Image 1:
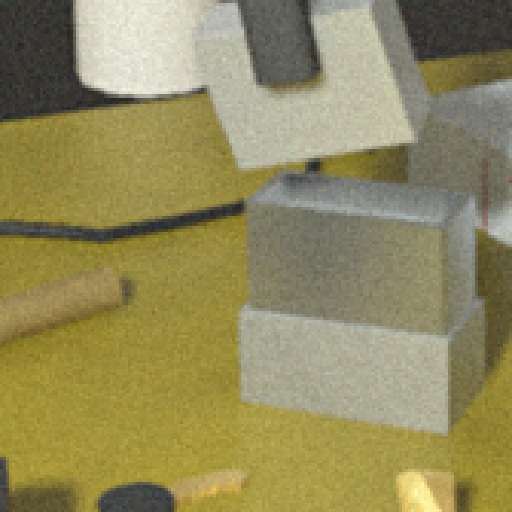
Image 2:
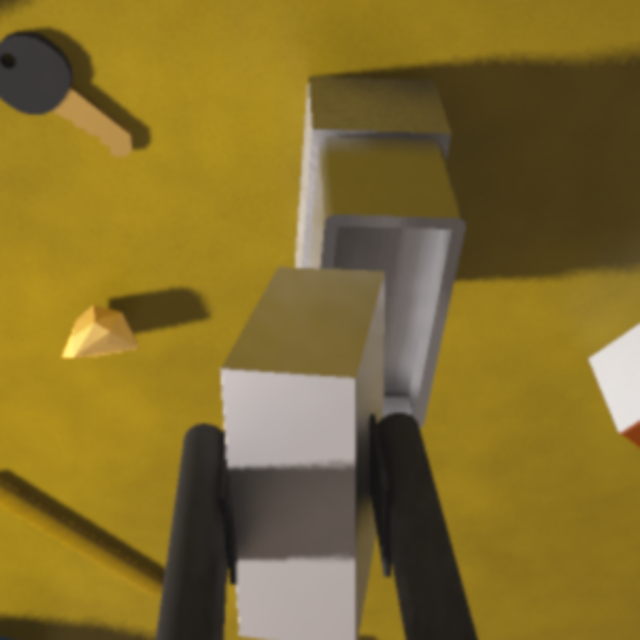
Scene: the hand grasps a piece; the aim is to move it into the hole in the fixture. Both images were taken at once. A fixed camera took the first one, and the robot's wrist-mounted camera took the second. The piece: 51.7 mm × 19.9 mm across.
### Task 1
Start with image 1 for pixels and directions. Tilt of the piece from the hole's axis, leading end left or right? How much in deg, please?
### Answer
right, 17°
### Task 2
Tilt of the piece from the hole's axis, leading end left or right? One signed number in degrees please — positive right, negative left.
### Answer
17
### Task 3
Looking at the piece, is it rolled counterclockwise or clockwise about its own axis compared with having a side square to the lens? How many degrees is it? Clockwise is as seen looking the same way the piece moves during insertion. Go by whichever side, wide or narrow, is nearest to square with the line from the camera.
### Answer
clockwise, 24°
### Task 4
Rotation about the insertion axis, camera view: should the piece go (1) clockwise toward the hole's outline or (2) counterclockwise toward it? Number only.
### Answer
1
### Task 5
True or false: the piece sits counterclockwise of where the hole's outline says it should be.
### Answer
True.
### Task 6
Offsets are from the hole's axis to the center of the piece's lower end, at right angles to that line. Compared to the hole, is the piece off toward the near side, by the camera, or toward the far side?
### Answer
Toward the near side, 9.6 mm.
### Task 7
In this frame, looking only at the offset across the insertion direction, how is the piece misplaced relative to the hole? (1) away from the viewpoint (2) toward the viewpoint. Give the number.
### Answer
2
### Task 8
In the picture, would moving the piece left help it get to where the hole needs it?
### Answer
No
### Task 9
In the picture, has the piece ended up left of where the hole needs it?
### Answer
Yes
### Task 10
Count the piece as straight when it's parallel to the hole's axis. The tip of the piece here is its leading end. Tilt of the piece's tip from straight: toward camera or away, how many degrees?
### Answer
Away, 7°
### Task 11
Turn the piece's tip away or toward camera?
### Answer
toward
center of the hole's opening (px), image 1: (360, 198)
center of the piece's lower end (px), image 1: (335, 137)
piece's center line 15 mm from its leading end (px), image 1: (318, 90)
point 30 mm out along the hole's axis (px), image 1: (359, 97)
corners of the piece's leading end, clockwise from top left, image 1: (259, 133), (431, 104), (415, 141), (240, 170)
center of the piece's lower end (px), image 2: (332, 391)
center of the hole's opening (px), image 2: (378, 332)
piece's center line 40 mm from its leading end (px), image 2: (293, 514)
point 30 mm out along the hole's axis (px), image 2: (392, 433)
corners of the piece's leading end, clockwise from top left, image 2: (278, 266), (385, 271), (381, 503), (287, 494)
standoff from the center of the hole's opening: 21.7 mm
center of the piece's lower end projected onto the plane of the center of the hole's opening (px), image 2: (327, 321)
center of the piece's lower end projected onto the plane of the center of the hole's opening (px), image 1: (336, 211)
